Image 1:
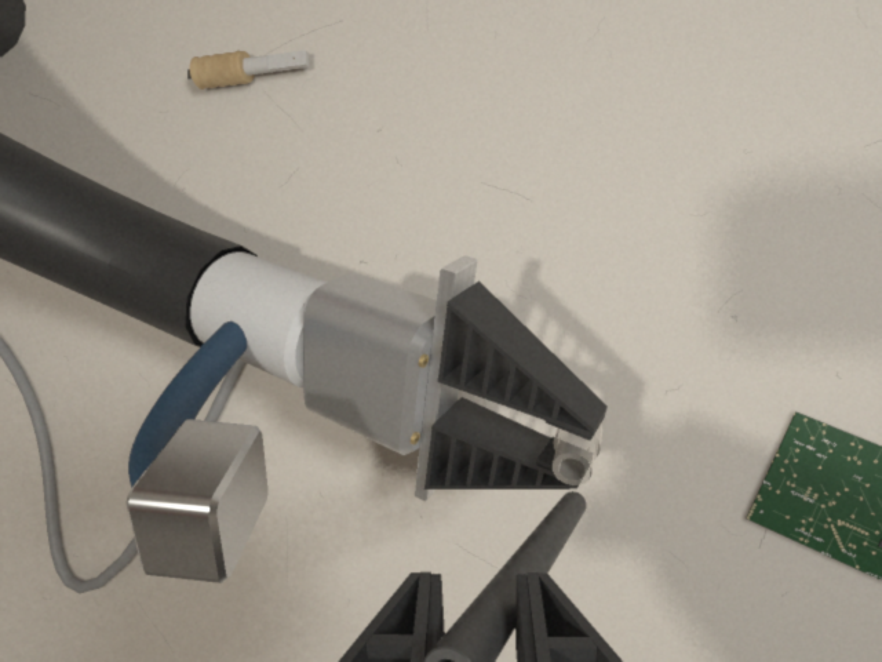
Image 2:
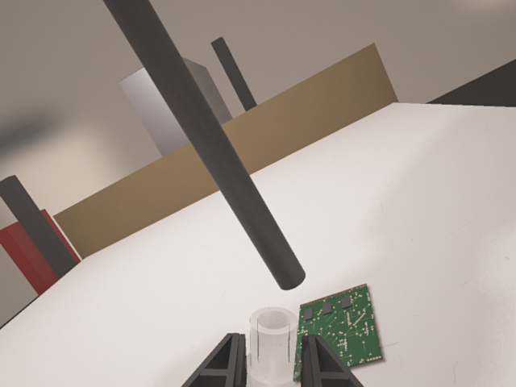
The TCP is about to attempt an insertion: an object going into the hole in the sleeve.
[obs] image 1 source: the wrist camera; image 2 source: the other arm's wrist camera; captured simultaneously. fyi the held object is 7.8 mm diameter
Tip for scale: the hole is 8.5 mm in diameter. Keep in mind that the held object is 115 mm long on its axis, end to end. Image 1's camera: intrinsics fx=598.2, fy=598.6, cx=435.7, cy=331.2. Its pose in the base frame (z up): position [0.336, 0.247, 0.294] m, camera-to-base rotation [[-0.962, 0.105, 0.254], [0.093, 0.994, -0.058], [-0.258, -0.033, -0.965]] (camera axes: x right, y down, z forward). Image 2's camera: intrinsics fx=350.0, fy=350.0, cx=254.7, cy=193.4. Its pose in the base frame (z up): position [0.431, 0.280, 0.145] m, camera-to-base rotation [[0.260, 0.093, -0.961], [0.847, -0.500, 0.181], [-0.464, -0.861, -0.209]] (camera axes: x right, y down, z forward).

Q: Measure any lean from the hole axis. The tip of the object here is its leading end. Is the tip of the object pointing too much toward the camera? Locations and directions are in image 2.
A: No

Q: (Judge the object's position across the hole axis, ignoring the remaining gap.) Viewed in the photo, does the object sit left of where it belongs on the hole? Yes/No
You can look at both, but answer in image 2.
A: No

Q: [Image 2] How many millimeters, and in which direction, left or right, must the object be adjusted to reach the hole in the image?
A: 4.8 mm, left

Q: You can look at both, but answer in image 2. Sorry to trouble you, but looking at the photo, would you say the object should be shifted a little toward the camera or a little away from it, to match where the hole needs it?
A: toward

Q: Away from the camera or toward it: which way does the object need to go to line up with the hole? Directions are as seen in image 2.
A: toward
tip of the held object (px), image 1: (573, 504)
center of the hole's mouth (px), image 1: (572, 469)
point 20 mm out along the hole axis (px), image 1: (563, 511)
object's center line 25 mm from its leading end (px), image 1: (560, 522)
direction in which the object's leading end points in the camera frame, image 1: [0.36, 0.07, 0.93]
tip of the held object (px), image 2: (292, 279)
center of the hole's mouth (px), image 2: (273, 319)
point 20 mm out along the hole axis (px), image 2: (273, 247)
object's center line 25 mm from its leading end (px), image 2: (246, 201)
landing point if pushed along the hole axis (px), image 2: (291, 314)
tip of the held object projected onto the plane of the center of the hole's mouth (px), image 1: (577, 483)

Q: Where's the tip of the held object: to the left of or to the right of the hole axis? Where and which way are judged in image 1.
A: right
